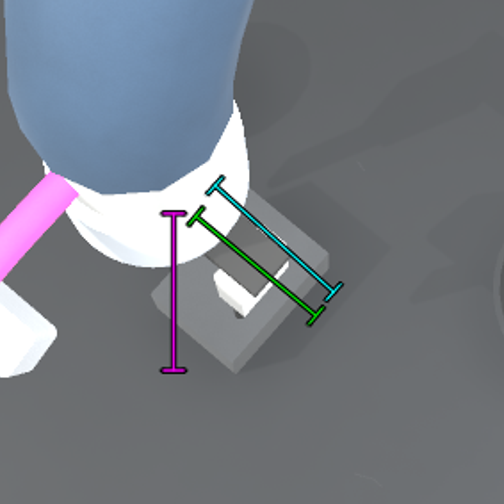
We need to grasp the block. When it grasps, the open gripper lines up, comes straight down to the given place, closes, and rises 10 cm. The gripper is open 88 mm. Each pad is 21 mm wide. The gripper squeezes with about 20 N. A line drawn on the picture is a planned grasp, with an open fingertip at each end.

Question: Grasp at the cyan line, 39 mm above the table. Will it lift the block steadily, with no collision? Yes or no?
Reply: No
